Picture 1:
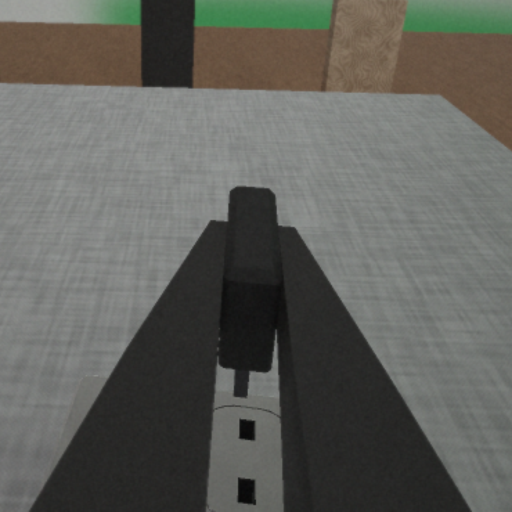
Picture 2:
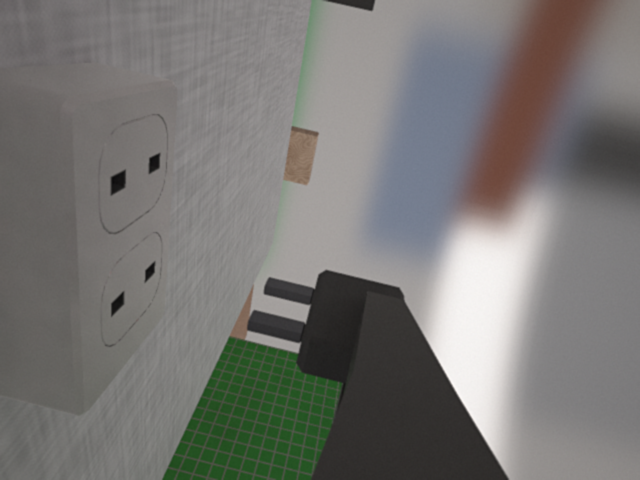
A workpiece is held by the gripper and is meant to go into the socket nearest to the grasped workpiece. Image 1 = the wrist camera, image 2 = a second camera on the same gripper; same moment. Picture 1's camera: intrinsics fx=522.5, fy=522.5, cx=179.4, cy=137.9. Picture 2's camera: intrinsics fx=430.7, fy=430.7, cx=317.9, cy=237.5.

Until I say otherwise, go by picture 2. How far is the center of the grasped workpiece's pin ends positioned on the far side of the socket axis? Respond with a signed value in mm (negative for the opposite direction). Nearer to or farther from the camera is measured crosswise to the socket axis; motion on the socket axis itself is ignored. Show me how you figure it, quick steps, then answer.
Picture 2: leading end at (258, 301), socket at (135, 286)
Picture 1: leading end at (240, 360), socket at (246, 458)
Let g be the gap along the axis, d the offset away from picture 2's camera, and s the offset downward in picture 2
s ≈ -5.1 mm
In picture 2 it looks 39.4 mm out along the axis: 0.92 g + 0.38 d + 0.01 s = 39.4
In picture 1 it looks -5.1 mm across the axis (right is positive): 0.51 d + 0.86 s = -5.1
Solving: g = 43.5 mm, d = -1.4 mm
So: -1.4

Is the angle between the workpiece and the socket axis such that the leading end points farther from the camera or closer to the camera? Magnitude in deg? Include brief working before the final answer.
If it were straight, the workpiece would be seen about 83° from end-on
It's seen about 83° from end-on
Its back end leans 83 - 83 = 0°
So: 0 degrees
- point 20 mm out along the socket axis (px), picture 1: (251, 418)
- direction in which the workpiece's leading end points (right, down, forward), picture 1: [-0.02, 0.91, 0.41]
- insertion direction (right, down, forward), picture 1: [-0.02, 0.91, 0.41]
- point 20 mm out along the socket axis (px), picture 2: (190, 300)
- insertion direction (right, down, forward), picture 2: [-0.97, -0.23, 0.03]
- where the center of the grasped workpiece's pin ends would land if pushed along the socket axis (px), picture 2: (138, 271)
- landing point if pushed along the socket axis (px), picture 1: (232, 451)
